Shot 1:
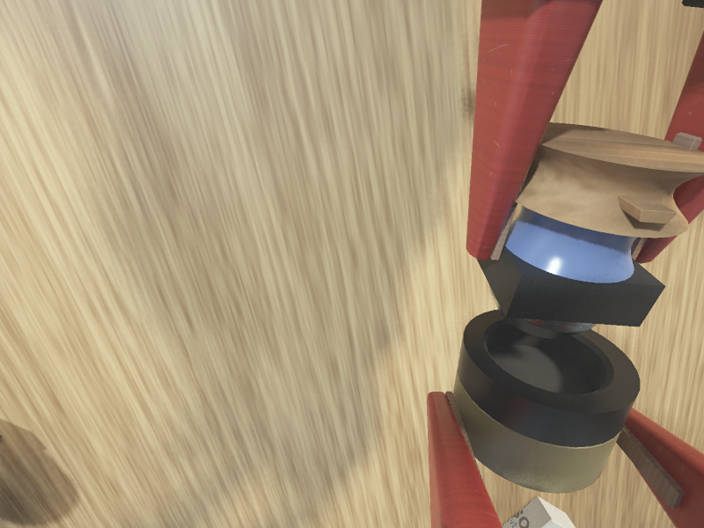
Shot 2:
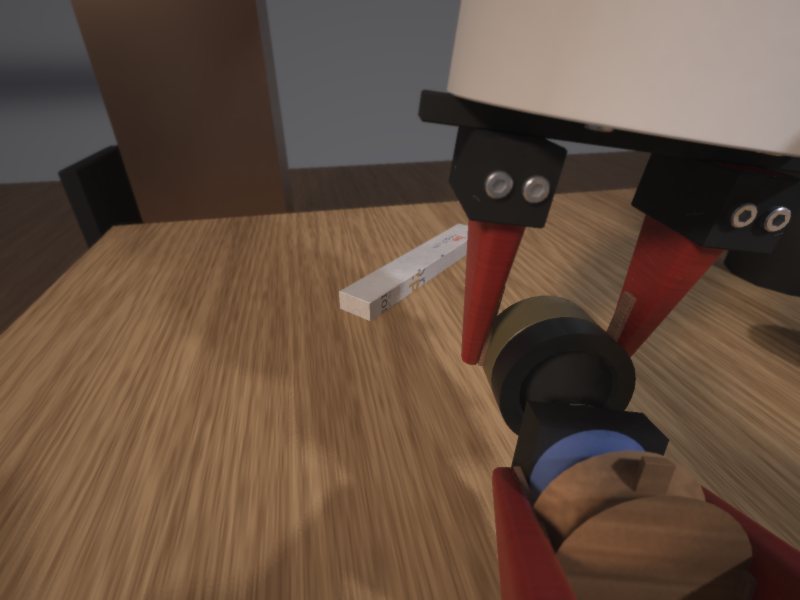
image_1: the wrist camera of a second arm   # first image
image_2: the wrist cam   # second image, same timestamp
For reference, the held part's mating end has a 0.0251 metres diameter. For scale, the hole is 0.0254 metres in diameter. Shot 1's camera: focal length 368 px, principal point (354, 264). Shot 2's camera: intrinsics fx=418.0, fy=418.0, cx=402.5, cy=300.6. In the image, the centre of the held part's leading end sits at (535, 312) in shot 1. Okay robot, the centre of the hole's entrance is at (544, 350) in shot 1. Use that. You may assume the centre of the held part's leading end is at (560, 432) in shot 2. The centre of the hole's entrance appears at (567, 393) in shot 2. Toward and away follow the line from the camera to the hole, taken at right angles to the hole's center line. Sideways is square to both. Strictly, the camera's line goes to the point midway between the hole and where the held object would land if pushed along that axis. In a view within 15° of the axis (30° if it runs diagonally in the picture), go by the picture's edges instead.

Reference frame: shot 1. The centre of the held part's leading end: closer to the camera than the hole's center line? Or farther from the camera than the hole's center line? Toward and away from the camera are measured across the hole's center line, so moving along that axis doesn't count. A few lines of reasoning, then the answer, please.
Shot 1: tip at (535, 312), hole at (544, 350)
Shot 2: tip at (560, 432), hole at (567, 393)
Let g be the gap along the axis, d the offset away from shot 1's camera, and s the offset to the right in shot 1
s ≈ -4.1 mm
In shot 1 it looks 8.3 mm out along the axis: 0.84 g + 0.55 d + 0.01 s = 8.3
In shot 2 it looks -7.2 mm across the axis (right is positive): -0.96 d - 0.29 s = -7.2
Solving: g = 4.2 mm, d = 8.7 mm
Answer: Farther
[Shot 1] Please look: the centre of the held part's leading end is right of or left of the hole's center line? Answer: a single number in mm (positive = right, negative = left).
-4.1
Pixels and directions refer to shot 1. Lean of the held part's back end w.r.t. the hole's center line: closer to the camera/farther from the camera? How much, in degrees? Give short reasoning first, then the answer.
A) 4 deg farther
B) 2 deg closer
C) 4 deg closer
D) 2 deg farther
If it were straight, the held part would be seen about 61° from end-on
It's seen about 57° from end-on
Its back end leans 61 - 57 = 4° closer to the camera, so its tip points farther from the camera
Answer: C
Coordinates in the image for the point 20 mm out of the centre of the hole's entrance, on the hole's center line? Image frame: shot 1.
(567, 273)
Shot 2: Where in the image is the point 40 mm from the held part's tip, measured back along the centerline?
(642, 568)
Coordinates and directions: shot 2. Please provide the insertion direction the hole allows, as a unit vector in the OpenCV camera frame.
[-0.05, -0.41, 0.91]
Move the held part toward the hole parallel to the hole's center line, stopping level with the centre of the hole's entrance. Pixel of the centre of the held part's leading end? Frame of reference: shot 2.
(554, 421)
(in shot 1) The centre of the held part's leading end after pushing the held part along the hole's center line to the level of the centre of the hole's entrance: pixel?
(531, 326)
